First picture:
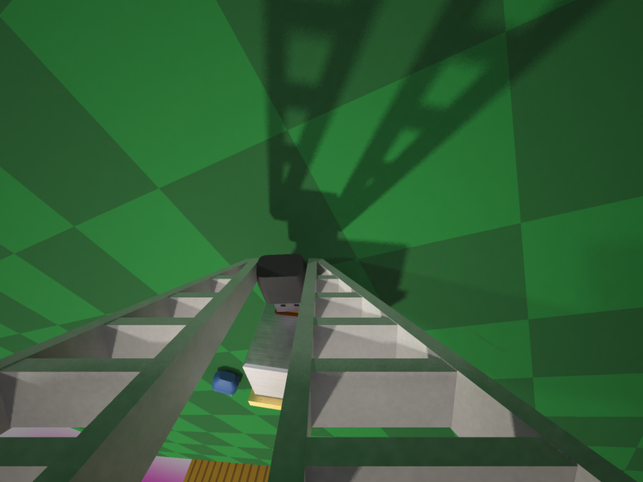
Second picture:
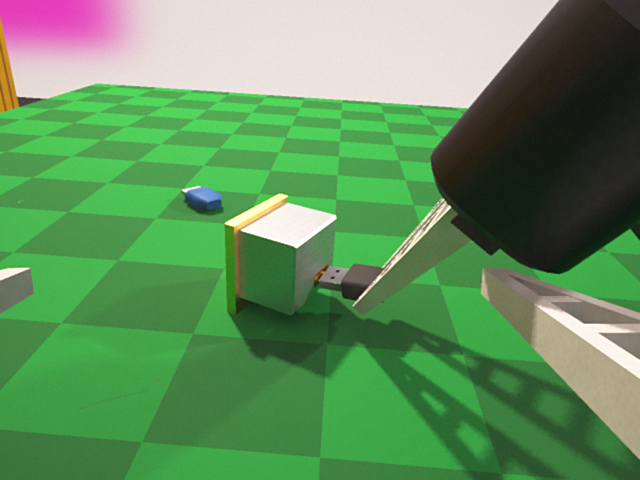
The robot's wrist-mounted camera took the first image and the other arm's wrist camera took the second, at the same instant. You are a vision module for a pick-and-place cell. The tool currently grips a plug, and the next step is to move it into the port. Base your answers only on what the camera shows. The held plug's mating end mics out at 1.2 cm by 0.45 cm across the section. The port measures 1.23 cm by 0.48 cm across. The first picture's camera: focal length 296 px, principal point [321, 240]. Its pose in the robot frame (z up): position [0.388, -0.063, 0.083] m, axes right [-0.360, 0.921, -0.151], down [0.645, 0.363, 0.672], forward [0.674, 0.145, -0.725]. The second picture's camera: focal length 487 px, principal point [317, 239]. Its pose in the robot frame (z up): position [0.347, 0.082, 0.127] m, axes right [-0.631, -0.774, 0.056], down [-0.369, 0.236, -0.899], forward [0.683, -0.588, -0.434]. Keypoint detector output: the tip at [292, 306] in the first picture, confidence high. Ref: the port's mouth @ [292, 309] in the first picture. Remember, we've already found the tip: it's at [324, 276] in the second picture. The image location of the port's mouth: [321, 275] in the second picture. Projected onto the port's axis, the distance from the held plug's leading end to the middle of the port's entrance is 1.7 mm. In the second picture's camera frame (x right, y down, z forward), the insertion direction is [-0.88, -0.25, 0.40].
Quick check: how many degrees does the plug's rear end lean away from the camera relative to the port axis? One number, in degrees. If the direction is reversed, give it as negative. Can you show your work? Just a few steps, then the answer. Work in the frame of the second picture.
If it were straight, the plug would be seen about 68° from end-on
It's seen about 64° from end-on
Its rear end leans 68 - 64 = 4° toward the camera, so its tip points away from the camera
So: -4
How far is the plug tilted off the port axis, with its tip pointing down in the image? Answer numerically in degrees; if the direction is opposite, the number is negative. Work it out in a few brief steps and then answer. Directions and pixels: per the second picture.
Tip at [324, 276]
20 mm back along its center line: [365, 283]
If it were straight, that would be at [364, 289]
The difference has a component of 6.0 px up in the image
At about 2.28 px/mm, that's 6.0 / 2.28 = 2.6 mm
Its rear end leans asin(2.6 / 20) = 7° that way, so its tip points down in the image
So: 7
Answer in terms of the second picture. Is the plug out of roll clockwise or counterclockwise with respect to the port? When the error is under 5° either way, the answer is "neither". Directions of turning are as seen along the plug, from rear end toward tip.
counterclockwise
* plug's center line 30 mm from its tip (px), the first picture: [280, 265]
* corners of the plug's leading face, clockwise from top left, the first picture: [277, 302], [306, 301], [306, 311], [277, 312]
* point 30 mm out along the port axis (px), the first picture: [284, 258]
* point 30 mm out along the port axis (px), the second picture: [382, 295]
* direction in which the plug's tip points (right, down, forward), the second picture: [-0.88, -0.11, 0.46]
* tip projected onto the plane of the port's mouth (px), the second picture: [321, 275]
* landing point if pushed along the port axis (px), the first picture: [292, 309]
